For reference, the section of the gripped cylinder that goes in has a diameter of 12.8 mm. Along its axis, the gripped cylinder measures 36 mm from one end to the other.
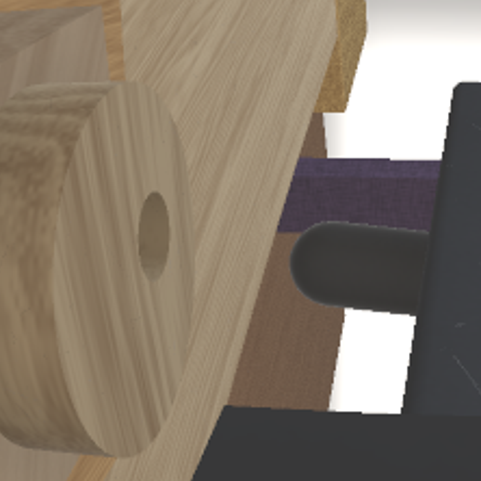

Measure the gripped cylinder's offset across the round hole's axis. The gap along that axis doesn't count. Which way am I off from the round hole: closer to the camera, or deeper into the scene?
Closer to the camera.
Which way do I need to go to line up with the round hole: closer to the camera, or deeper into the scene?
Deeper into the scene.
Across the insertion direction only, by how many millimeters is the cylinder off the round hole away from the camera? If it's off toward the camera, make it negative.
-8.5 mm
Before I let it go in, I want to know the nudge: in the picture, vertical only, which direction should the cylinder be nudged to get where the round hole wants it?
Up
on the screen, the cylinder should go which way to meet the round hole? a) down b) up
b
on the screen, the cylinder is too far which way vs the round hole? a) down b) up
a
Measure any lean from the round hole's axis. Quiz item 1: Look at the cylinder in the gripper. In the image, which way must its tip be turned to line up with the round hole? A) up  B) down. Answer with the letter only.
B
